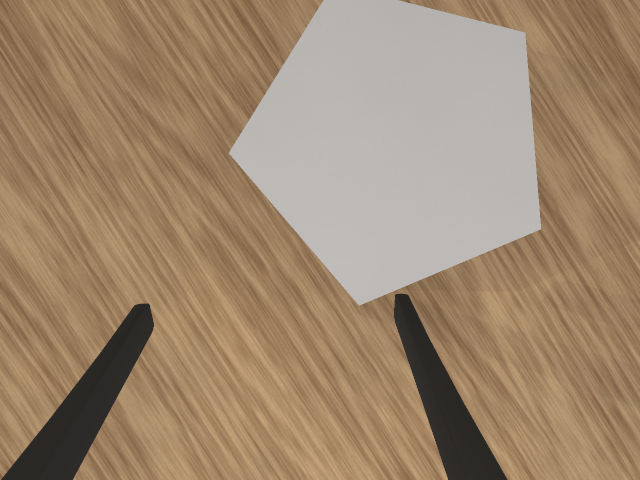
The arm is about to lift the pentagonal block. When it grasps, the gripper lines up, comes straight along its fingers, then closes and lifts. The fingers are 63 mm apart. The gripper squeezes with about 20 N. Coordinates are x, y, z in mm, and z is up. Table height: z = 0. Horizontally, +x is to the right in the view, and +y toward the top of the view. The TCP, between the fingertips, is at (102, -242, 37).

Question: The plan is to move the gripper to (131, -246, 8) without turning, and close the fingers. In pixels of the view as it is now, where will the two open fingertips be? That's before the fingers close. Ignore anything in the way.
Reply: (276, 309) and (464, 302)

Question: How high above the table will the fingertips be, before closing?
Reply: 8 mm

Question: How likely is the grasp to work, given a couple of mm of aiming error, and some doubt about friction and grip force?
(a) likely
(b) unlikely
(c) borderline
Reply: b

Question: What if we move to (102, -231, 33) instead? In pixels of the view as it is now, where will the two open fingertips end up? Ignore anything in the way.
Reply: (157, 272) and (391, 263)

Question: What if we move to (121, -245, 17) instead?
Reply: (239, 313) and (441, 305)
